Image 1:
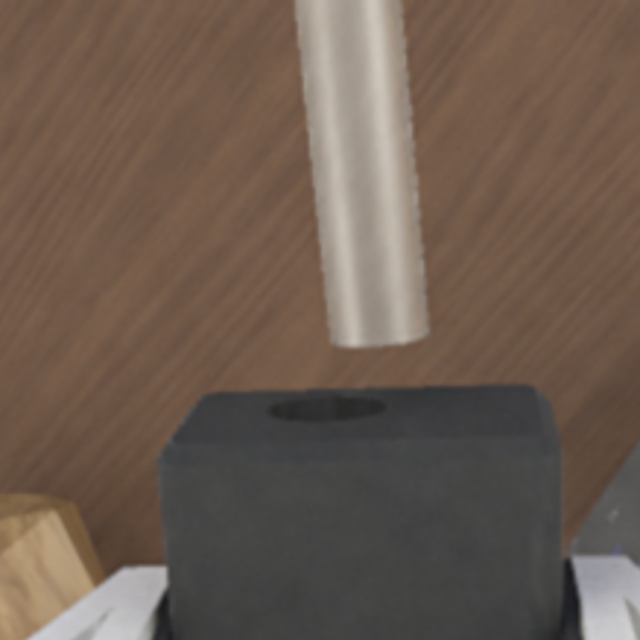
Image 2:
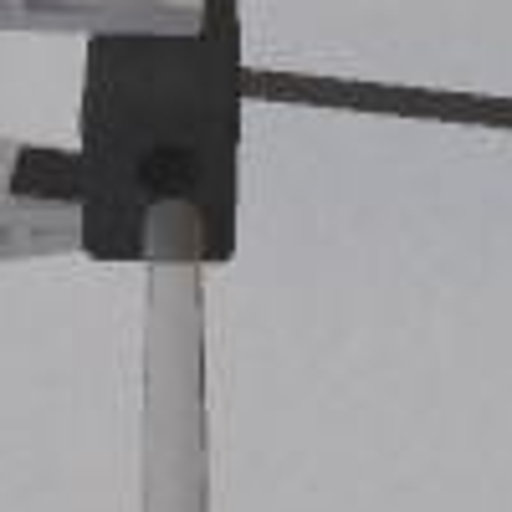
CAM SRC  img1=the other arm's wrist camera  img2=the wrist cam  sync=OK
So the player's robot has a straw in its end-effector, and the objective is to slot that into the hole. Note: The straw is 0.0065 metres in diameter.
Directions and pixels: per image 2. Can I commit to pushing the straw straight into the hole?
Not yet. Tilt the straw's back end 3° away from the camera, pivoting on its leading end. Shift the straw 1 mm left and 4 mm towards the camera. Then guide it straight in.

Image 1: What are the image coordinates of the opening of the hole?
(326, 408)

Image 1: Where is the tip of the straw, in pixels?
(380, 338)

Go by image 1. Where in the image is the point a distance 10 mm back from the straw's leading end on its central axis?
(365, 179)

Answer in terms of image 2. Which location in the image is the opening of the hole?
(171, 171)

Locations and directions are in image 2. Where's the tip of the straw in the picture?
(174, 221)

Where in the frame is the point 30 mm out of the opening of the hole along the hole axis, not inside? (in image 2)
(163, 362)

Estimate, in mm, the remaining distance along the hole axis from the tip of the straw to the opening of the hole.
4 mm

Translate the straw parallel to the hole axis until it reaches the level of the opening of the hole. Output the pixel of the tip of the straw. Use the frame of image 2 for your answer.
(175, 196)

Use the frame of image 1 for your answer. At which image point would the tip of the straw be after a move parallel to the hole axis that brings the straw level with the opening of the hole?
(382, 405)

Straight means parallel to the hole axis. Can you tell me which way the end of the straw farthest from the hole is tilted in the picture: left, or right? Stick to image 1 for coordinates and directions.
Left

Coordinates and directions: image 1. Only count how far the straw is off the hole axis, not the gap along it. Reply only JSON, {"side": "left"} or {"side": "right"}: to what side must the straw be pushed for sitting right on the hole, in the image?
{"side": "left"}
